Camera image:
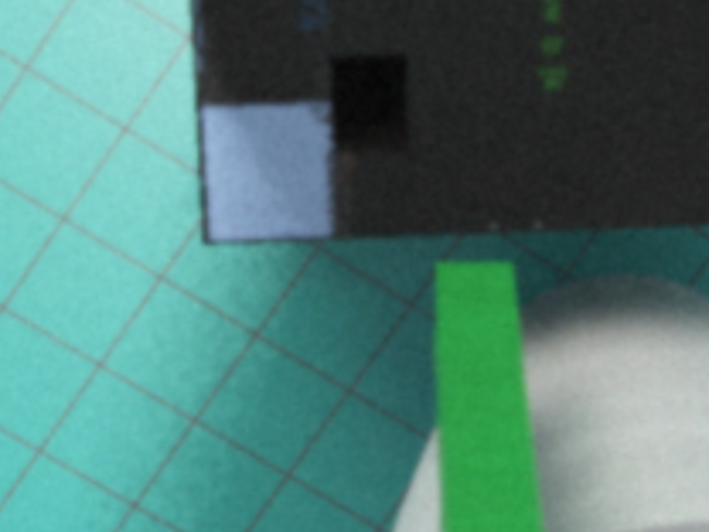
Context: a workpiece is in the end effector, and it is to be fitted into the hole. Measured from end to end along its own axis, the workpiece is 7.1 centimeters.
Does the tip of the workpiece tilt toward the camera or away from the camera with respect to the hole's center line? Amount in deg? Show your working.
If it were straight, the workpiece would be seen about 25° from end-on
It's seen about 30° from end-on
Its rear end leans 30 - 25 = 5° away from the camera, so its tip points toward the camera
Answer: toward, 5 deg
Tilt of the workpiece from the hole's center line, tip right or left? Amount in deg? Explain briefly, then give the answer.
Tip at [472, 305]
20 mm back along its center line: [483, 457]
If it were straight, that would be at [480, 435]
The difference has a component of 4.2 px right
At about 15.0 px/mm, that's 4.2 / 15.0 = 0.3 mm
Its rear end leans asin(0.3 / 20) = 1° that way, so its tip points left
Answer: left, 1 deg
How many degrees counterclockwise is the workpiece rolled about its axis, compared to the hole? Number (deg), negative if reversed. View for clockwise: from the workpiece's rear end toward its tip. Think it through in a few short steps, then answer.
Across its tip, its midline runs from [442, 305] to [503, 305]
Matched to the hole, that would run from [442, 307] to [503, 304]
So it's rolled about 3° clockwise
Answer: -3
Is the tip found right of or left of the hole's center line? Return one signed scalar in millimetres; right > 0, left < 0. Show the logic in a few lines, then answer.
Tip at [472, 305], hole at [369, 103]
Gap along the axis ≈ 11.8 mm
Pushed straight in, it lands at [469, 244]
Its miss has a component of 101.3 px right
Scale that way ≈ 12.2 px/mm
Offset = 101.3 / 12.2 = 8.3 mm
Answer: 8.3
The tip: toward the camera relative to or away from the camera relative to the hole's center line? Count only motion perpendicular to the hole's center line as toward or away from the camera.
away
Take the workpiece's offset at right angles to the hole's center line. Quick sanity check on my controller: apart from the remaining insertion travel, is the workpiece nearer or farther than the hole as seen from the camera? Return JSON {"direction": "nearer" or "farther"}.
{"direction": "farther"}
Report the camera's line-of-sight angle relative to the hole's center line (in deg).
19 deg
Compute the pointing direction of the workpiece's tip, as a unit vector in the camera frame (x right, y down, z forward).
[-0.09, -0.28, 0.96]
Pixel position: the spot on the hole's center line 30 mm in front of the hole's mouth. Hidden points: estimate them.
[356, 252]
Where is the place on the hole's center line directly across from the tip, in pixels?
[364, 155]
